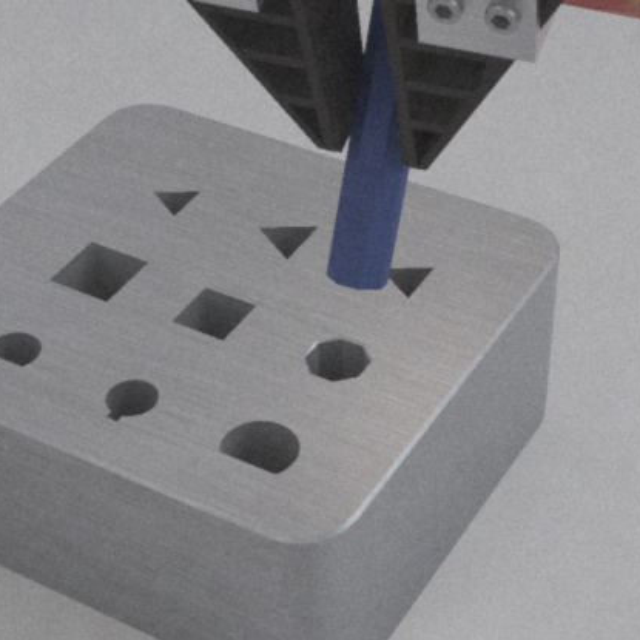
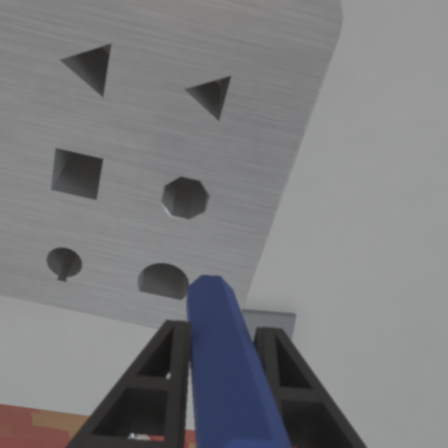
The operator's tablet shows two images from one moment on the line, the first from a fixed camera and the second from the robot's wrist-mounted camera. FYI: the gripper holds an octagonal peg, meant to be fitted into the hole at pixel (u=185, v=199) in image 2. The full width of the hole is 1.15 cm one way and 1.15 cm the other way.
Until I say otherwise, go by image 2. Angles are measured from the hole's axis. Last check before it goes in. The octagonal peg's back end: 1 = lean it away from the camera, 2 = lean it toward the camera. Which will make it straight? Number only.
1
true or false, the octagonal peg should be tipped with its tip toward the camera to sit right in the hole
true
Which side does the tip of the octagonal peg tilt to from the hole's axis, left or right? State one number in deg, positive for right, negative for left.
-3.3
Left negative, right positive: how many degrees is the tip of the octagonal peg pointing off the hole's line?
-3.3°
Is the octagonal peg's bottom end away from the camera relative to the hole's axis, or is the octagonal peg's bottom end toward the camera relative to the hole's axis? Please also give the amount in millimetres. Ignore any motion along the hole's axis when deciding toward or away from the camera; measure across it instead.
Away, 8.7 mm
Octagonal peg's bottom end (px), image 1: (356, 279)
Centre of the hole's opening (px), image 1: (337, 358)
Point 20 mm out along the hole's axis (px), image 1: (334, 275)
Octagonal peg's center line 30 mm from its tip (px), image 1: (387, 108)
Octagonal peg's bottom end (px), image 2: (209, 297)
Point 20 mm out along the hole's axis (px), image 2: (179, 241)
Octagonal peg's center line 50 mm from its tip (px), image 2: (234, 414)
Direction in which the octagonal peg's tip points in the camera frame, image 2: [-0.01, -0.14, 0.99]
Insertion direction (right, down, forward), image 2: [0.08, -0.49, 0.87]
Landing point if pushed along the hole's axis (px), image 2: (212, 230)
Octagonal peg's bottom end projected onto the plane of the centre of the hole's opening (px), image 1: (359, 397)
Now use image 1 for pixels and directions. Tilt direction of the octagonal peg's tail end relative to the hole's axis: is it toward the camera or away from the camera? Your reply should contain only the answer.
Away
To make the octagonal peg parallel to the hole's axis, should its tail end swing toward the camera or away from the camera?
Toward
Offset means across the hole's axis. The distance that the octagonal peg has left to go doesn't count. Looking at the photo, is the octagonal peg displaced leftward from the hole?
No
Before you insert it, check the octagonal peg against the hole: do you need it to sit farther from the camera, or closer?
Farther
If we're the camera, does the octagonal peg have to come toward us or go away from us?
away from us
